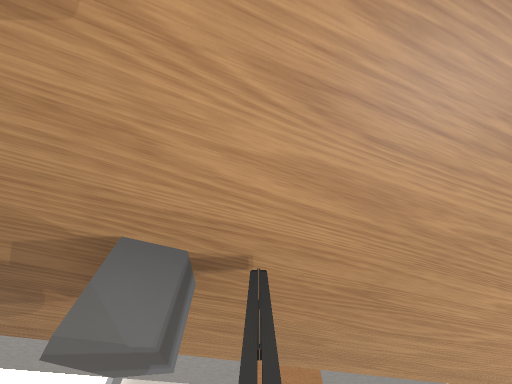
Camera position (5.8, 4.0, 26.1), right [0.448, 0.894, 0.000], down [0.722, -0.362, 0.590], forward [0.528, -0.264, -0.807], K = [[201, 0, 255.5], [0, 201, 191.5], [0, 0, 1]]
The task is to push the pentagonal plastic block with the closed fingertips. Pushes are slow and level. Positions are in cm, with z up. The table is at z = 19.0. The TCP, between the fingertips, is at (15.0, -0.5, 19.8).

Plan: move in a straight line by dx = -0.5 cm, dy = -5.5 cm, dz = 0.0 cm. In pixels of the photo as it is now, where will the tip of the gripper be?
(174, 294)

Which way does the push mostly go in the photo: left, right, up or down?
left

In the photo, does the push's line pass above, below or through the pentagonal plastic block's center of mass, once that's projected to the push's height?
Below it

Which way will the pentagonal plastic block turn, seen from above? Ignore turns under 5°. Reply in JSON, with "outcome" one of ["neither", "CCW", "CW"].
{"outcome": "CW"}
